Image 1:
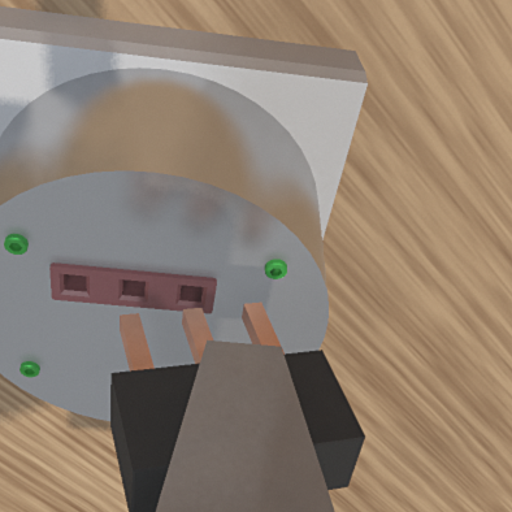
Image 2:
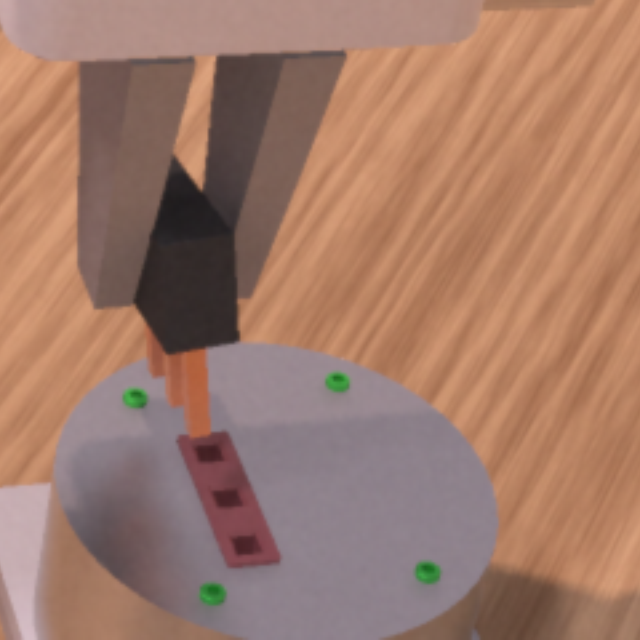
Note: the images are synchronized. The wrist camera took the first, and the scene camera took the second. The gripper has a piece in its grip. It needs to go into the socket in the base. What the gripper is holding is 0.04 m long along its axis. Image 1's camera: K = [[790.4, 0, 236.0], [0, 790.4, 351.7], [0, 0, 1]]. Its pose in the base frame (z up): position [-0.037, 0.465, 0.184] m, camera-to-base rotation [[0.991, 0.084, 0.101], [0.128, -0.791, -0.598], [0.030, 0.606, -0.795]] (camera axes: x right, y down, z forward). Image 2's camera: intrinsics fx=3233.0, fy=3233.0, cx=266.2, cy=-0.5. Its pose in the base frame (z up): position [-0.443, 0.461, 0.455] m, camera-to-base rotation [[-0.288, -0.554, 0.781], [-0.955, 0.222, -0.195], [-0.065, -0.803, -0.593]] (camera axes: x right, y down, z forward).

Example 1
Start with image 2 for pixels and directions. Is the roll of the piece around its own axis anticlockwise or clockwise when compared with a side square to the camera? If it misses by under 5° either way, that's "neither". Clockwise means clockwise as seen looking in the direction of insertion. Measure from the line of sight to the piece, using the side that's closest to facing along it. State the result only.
anticlockwise
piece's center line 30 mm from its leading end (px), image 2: (169, 247)
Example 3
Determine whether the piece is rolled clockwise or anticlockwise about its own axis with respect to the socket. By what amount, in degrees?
0°
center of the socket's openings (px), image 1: (133, 290)
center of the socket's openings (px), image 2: (228, 495)
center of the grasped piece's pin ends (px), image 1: (191, 315)
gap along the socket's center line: 12.4 mm
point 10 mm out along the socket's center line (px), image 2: (236, 452)
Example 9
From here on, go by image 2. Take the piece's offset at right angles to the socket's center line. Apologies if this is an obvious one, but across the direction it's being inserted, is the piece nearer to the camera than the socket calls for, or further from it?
further
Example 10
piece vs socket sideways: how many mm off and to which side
11.7 mm, left
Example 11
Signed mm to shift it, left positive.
-11.7 mm
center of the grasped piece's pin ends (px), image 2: (178, 401)
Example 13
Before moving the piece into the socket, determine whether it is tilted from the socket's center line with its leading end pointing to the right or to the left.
right
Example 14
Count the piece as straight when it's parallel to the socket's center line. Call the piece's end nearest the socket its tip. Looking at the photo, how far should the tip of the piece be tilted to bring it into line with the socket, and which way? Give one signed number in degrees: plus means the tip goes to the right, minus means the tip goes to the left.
-12°
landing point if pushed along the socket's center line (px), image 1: (193, 269)
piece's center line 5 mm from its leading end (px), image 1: (197, 333)
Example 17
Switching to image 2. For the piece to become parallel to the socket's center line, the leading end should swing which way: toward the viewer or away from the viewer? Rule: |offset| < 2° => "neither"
away
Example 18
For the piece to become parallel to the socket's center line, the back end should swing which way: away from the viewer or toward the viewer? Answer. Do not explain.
toward
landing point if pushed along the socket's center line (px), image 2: (169, 454)
